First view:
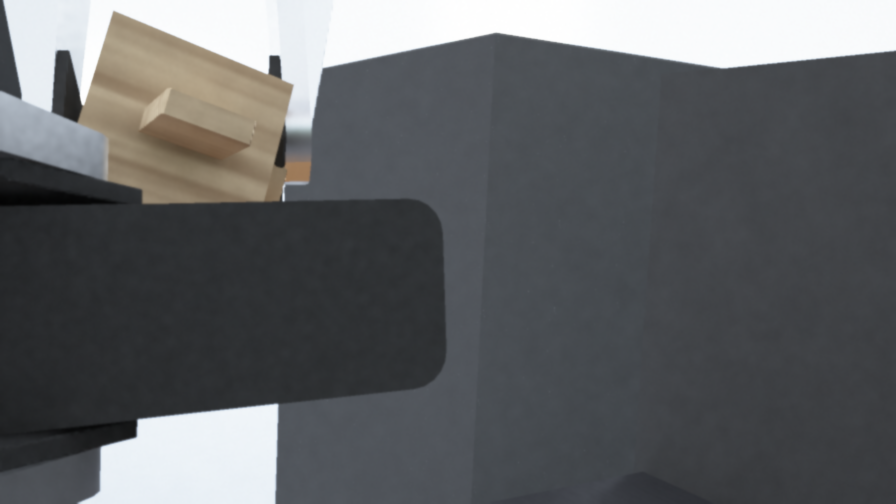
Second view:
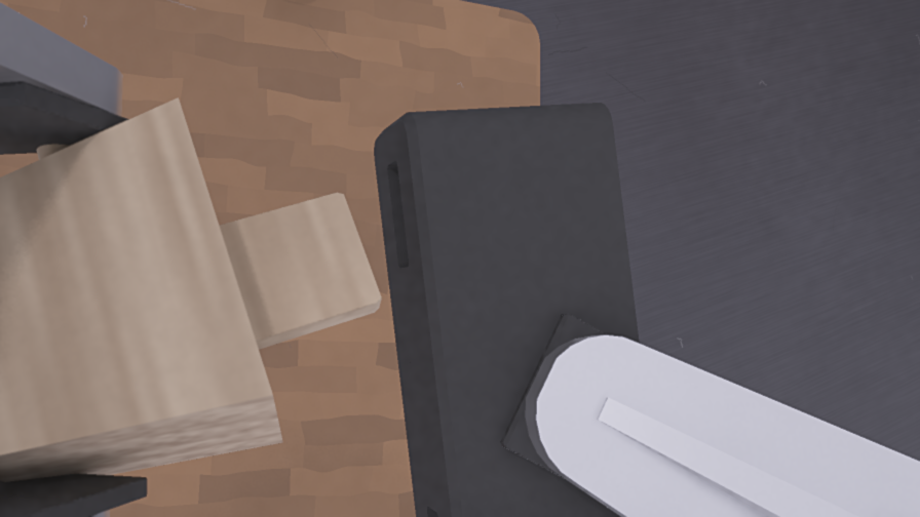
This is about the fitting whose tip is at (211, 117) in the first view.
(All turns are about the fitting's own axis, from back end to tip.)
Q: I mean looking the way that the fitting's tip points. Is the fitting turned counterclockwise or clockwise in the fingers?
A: Counterclockwise

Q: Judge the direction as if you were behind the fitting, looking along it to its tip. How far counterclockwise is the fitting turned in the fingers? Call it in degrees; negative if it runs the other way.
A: 17
